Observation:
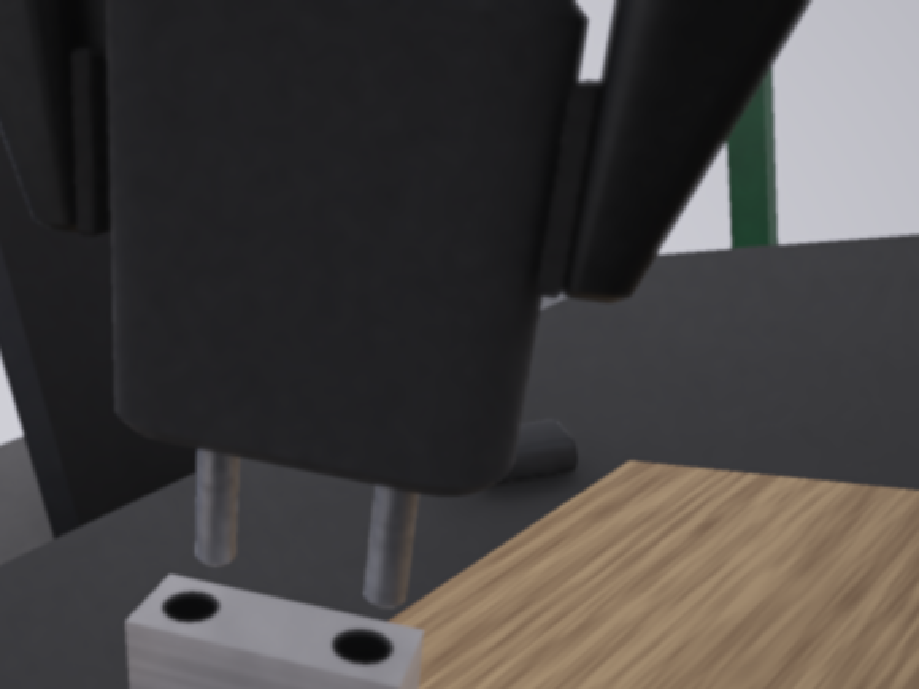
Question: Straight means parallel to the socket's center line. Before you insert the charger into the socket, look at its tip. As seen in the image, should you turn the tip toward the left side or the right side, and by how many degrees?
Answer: The right side, 2 degrees
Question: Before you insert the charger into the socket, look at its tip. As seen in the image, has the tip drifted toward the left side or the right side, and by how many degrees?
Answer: The left side, 2 degrees
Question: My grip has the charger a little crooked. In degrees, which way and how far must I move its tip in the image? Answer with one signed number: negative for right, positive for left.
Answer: -2°
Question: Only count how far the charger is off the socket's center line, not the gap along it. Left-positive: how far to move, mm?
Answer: 2.3 mm
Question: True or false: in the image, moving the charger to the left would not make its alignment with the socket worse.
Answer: True
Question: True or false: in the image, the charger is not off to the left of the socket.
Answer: True
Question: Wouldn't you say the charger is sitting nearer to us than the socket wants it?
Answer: No
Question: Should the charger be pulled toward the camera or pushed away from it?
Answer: pulled
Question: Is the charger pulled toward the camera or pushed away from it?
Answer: pushed
